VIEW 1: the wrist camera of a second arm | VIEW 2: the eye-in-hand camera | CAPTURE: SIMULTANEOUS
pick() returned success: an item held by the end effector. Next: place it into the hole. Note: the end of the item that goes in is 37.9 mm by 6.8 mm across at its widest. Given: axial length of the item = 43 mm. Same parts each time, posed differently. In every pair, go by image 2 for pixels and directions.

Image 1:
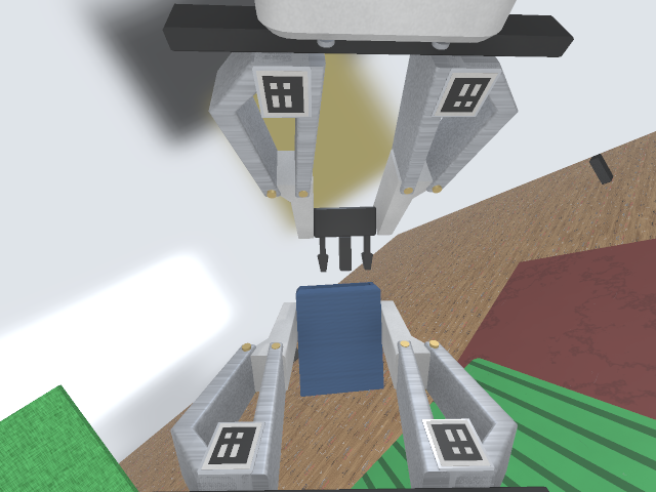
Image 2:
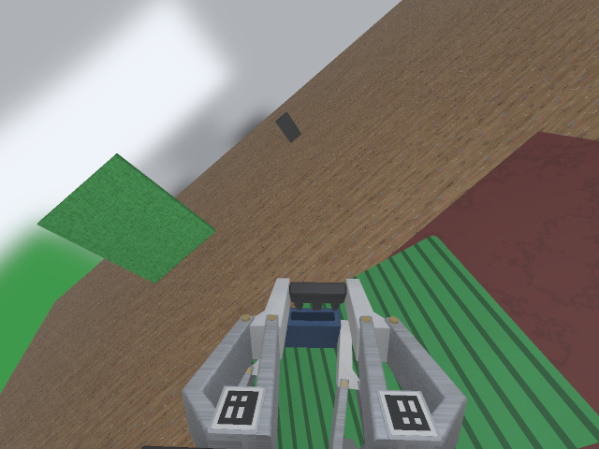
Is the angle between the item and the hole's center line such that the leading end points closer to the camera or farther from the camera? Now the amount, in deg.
Farther, 5°
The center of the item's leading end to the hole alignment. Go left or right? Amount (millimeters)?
Left, 3.7 mm

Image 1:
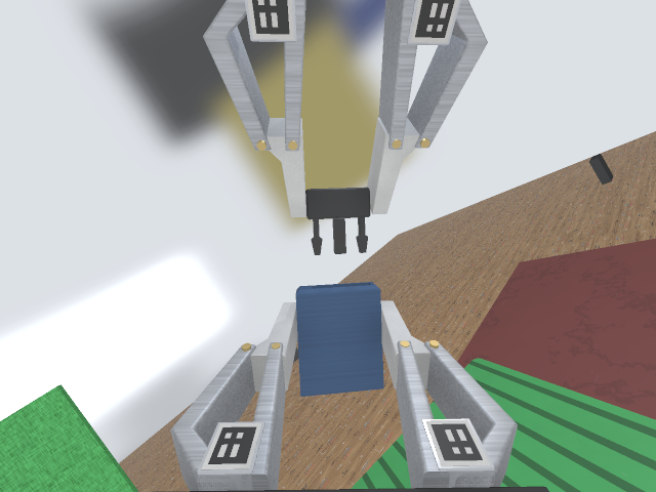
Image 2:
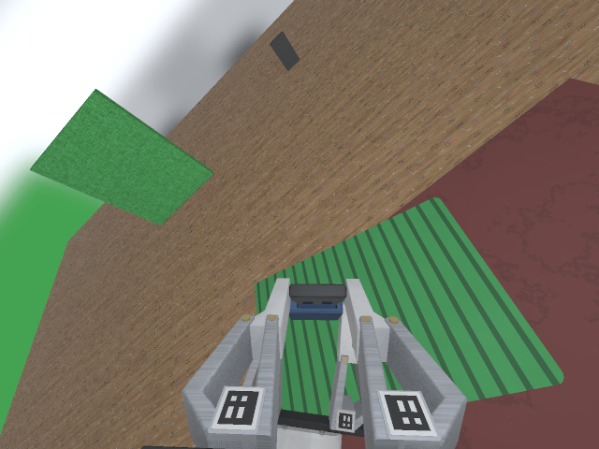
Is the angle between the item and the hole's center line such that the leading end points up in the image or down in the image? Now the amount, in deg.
0°
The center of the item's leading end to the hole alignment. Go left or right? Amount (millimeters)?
0.0 mm

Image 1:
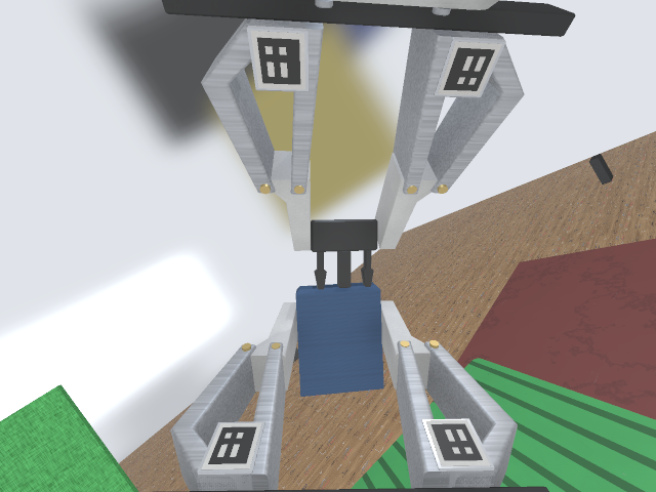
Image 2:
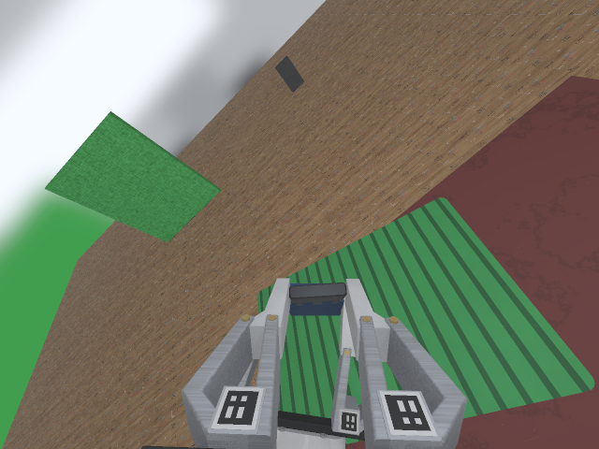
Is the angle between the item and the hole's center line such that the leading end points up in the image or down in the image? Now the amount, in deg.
Up, 4°
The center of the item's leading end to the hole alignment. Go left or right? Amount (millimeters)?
Left, 0.6 mm

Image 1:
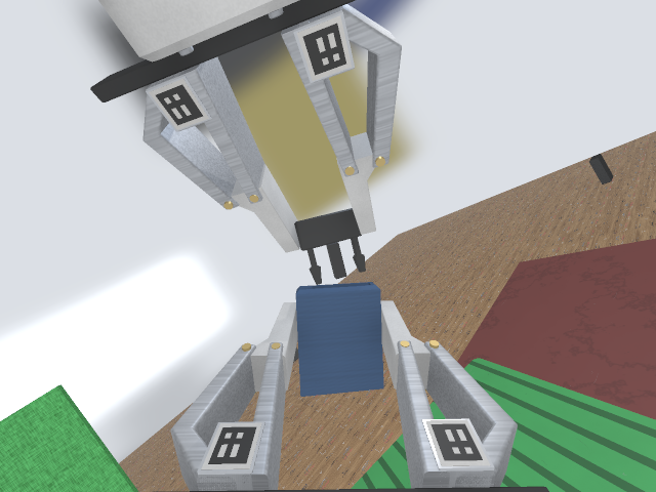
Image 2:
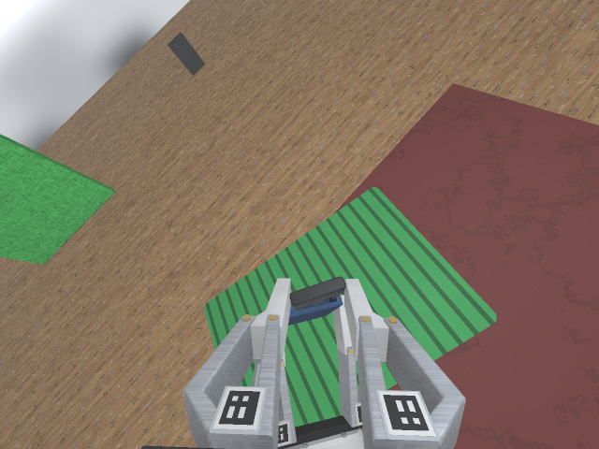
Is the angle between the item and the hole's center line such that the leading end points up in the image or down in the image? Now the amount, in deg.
Up, 2°
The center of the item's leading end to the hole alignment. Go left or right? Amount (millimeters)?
Right, 0.2 mm

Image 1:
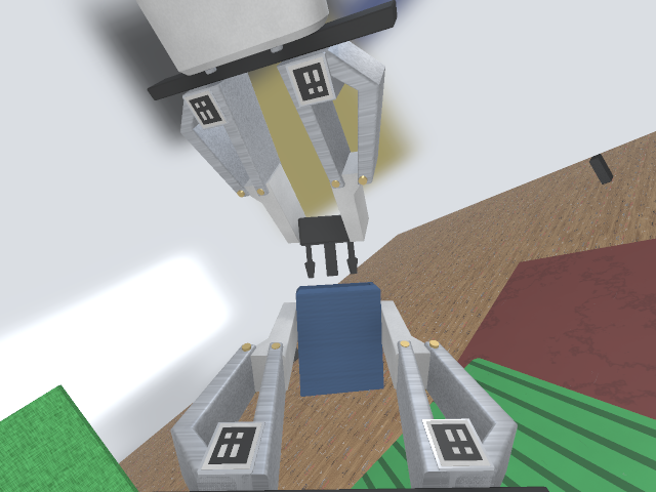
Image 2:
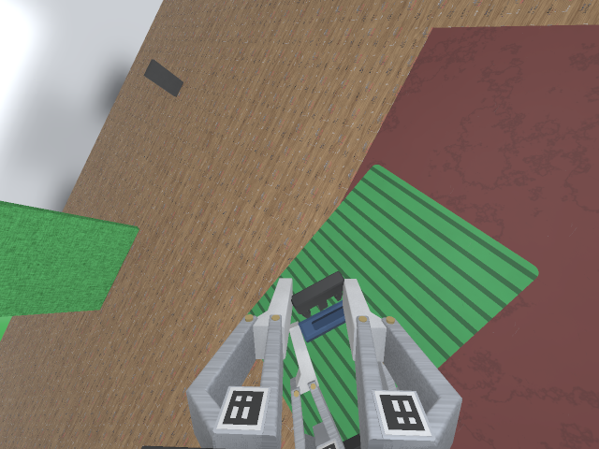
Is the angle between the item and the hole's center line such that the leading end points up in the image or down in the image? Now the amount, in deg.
Down, 8°
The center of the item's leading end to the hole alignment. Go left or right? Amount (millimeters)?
Right, 9.1 mm
